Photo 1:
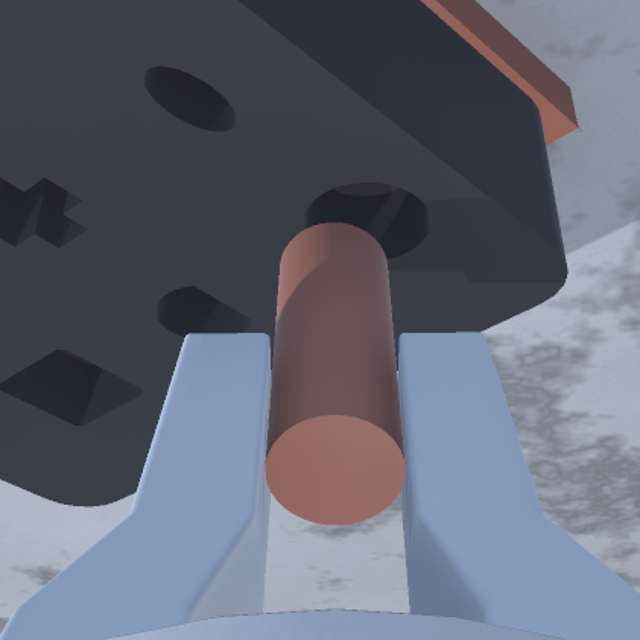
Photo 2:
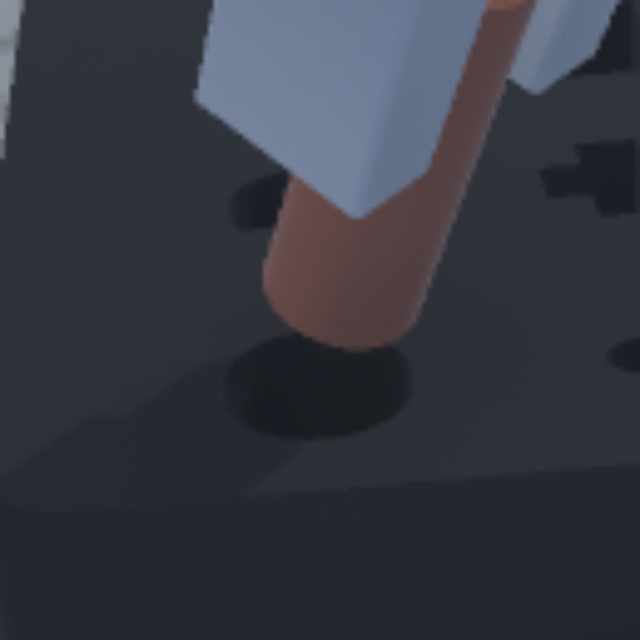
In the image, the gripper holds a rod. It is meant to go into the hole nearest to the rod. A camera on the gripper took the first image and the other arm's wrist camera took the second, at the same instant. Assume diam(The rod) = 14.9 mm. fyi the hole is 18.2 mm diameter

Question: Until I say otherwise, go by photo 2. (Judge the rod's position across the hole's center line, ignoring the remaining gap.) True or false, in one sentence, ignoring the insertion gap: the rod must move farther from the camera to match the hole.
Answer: False, it must not move farther from the camera.

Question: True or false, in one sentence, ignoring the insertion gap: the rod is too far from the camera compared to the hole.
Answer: True, it is too far from the camera.

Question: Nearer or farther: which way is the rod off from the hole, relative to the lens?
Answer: Farther

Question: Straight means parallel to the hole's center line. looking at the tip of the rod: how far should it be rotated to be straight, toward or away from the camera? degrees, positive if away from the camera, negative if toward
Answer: -14.8°

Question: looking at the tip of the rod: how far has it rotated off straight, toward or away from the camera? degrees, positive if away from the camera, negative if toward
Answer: +14.8°

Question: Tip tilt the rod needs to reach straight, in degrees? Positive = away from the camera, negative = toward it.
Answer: -14.8°

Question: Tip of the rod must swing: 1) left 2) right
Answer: 2

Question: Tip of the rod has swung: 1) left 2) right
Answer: 1

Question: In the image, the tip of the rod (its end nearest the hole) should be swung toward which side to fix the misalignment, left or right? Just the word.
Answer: right

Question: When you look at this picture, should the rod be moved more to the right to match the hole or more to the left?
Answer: left

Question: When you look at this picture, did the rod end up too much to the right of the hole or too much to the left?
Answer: right
